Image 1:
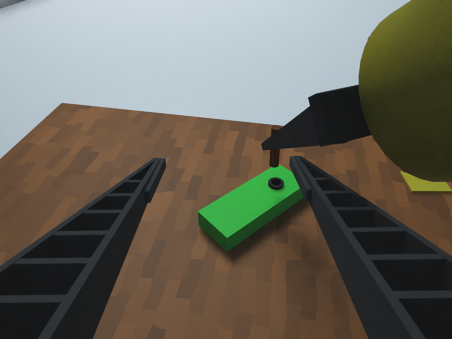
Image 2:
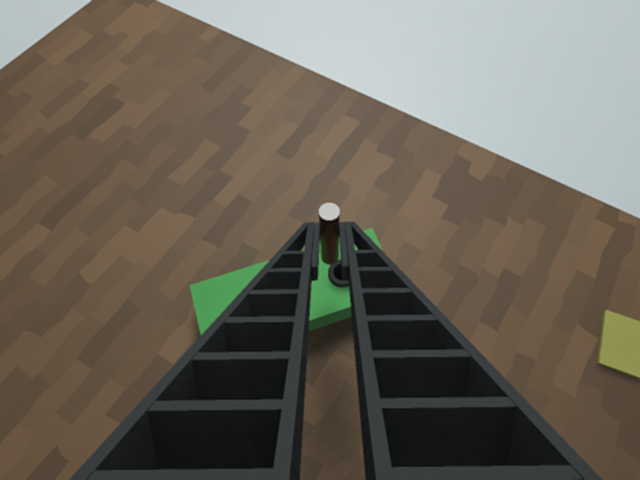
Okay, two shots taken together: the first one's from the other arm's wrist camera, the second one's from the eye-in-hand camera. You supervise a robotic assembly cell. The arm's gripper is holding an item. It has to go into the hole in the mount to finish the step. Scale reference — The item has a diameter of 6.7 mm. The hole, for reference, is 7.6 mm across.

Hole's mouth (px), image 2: [342, 271]
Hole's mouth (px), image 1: [276, 182]
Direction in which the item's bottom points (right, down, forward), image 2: [0.01, 0.53, 0.85]
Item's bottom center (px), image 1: [274, 164]

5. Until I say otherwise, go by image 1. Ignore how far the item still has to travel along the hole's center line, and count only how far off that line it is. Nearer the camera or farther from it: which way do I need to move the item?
Farther from it.

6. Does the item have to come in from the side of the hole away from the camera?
No
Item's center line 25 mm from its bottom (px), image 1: [276, 133]
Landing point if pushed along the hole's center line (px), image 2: [329, 277]
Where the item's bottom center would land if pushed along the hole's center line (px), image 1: [271, 185]
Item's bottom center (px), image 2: [329, 256]
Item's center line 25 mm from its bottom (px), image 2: [329, 219]
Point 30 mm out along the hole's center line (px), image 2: [344, 238]

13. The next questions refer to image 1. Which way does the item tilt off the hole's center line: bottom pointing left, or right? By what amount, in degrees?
Right, 3 degrees

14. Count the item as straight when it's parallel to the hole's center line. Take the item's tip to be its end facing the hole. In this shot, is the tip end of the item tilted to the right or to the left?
It's tilted to the right.

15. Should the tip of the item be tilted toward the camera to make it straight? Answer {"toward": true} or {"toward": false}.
{"toward": false}
